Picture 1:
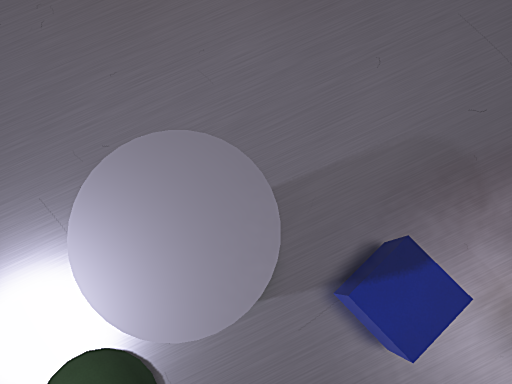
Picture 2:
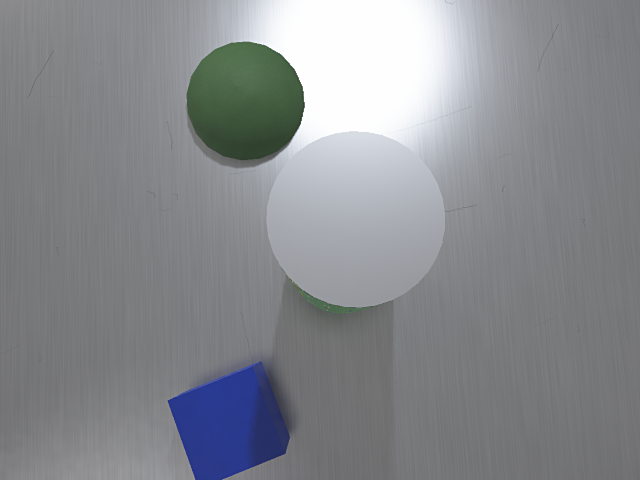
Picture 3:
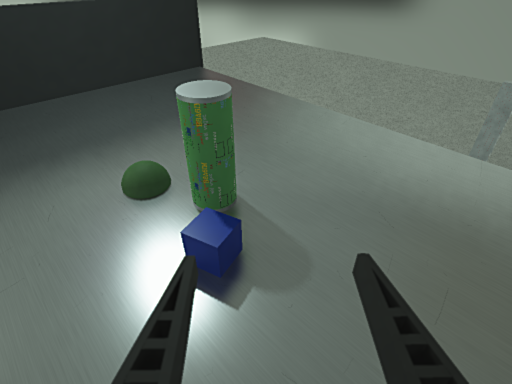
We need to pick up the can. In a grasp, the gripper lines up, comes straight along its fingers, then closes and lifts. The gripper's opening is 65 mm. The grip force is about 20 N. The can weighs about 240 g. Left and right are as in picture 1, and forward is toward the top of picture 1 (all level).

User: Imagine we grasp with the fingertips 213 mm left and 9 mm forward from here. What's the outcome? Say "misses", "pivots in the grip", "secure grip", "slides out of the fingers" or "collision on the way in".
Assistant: secure grip
